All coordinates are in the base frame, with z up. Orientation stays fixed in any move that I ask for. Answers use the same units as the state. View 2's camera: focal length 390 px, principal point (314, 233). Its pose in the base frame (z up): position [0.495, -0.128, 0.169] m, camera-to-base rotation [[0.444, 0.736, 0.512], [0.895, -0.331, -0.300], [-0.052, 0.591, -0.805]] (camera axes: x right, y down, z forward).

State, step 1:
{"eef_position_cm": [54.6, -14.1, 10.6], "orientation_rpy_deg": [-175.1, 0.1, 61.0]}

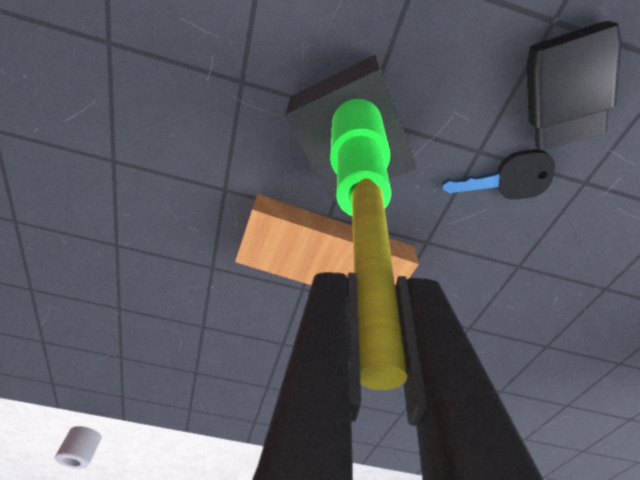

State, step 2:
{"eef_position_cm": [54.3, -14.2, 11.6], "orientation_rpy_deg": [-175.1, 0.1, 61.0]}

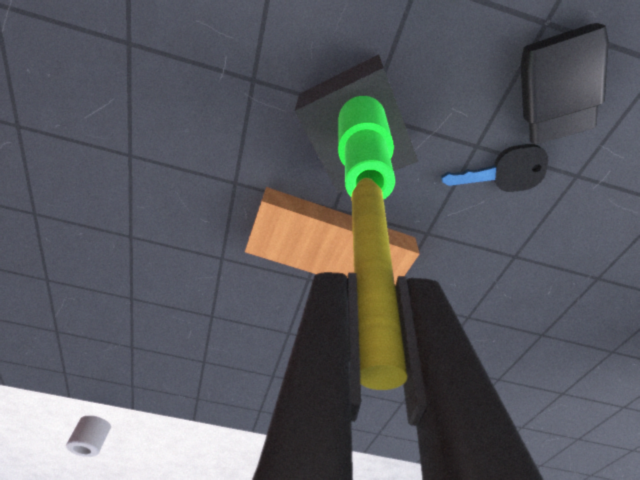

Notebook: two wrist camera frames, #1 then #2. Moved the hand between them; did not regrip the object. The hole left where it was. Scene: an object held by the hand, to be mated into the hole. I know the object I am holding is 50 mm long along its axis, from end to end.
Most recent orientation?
[-175.1, 0.1, 61.0]
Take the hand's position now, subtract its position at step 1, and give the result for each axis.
[-0.3, -0.1, 1.0]
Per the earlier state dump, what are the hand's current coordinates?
[54.3, -14.2, 11.6]
